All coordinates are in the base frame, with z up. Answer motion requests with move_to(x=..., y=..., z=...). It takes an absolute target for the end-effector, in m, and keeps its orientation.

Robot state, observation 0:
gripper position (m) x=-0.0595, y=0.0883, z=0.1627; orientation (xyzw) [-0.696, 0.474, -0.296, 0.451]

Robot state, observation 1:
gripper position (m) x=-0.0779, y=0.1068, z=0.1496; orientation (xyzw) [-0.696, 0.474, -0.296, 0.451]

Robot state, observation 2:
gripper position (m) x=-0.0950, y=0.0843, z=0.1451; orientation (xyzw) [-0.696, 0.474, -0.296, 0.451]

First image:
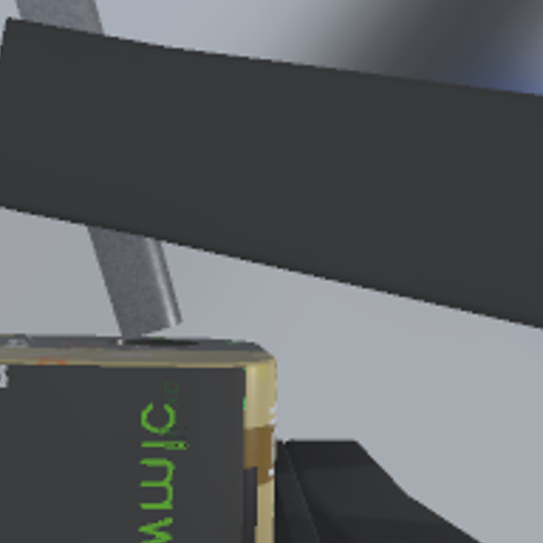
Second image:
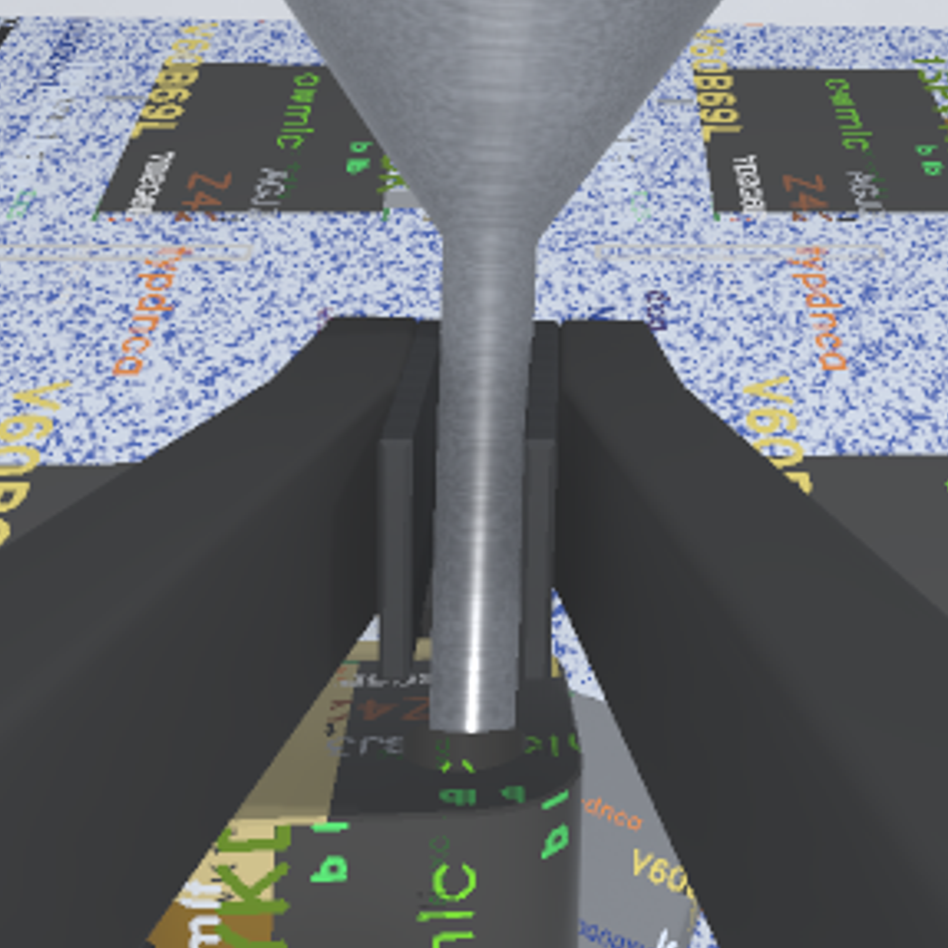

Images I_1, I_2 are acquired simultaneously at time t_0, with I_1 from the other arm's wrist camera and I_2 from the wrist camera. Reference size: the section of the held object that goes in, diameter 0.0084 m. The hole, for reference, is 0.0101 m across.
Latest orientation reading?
[-0.696, 0.474, -0.296, 0.451]

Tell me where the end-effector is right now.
x=-0.0950, y=0.0843, z=0.1451
